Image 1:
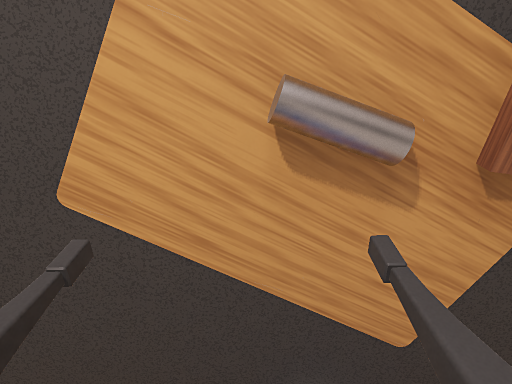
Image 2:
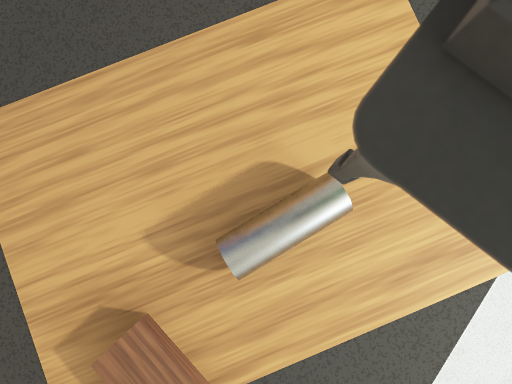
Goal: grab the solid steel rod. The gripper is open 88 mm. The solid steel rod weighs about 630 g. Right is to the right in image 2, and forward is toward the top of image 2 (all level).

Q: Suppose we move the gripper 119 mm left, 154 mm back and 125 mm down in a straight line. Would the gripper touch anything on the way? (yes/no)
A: no
